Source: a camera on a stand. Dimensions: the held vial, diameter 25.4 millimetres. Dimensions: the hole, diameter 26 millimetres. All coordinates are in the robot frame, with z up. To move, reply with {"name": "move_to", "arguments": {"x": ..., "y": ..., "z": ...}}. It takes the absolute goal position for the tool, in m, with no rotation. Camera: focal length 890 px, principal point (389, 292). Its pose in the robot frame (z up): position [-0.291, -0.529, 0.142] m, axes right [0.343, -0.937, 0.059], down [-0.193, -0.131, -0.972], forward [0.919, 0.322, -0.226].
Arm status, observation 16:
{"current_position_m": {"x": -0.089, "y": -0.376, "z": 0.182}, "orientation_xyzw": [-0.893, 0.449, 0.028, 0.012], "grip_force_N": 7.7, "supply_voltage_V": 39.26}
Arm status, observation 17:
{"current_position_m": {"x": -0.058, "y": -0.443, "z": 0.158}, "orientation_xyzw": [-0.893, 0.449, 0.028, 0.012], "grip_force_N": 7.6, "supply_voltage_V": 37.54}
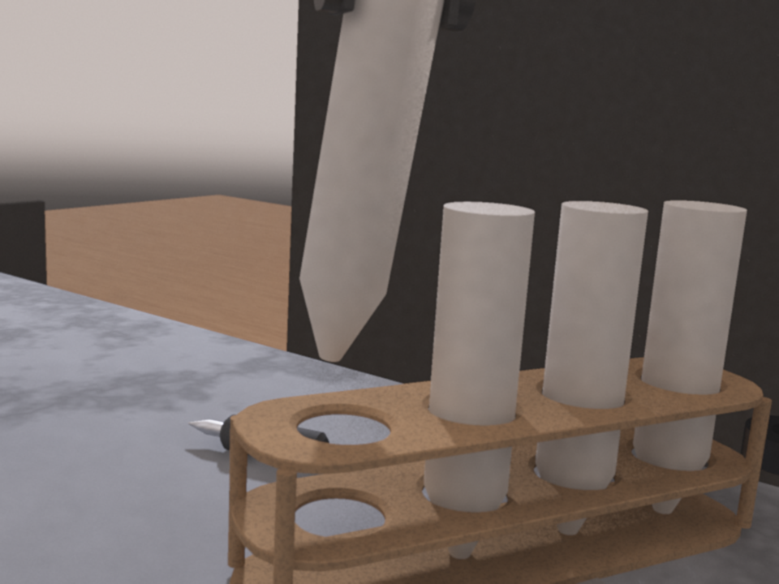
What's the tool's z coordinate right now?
0.158 m

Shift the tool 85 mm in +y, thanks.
{"name": "move_to", "arguments": {"x": -0.058, "y": -0.358, "z": 0.158}}

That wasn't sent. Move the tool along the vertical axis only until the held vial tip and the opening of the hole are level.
{"name": "move_to", "arguments": {"x": -0.058, "y": -0.443, "z": 0.147}}

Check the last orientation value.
[-0.893, 0.449, 0.028, 0.012]
